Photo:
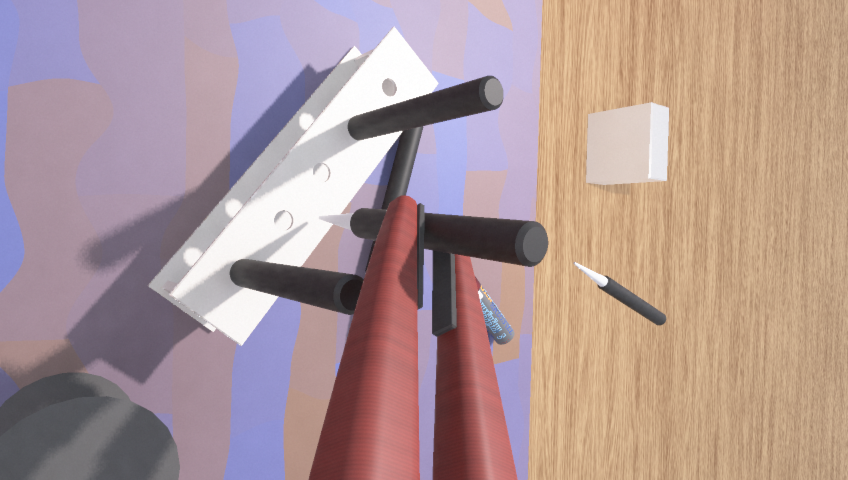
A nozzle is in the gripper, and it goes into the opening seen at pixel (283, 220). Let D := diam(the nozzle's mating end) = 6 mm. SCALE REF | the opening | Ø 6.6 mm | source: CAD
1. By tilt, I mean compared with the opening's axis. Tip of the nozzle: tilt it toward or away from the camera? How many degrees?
Toward, 2.5°
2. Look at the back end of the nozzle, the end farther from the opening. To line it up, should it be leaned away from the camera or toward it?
Away
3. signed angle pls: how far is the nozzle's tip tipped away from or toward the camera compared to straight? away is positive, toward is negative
+2.5°
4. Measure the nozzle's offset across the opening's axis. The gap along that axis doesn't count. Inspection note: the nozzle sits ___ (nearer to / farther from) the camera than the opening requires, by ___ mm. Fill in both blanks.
Farther from, 10.8 mm
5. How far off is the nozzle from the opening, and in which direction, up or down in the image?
0.7 mm up
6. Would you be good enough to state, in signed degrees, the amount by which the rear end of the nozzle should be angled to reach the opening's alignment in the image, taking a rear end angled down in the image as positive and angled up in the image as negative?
-3.4°
